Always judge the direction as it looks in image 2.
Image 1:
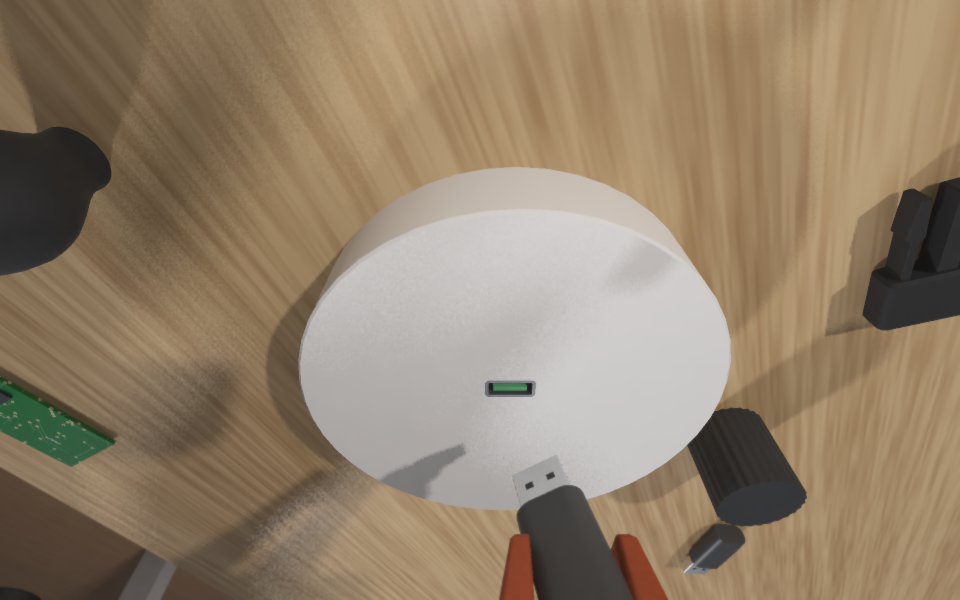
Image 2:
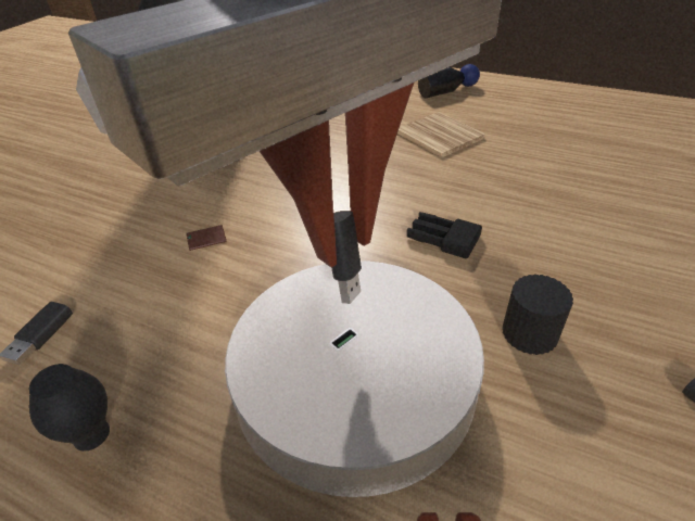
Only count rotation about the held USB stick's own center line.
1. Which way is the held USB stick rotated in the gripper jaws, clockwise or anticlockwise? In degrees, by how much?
Anticlockwise, 24°
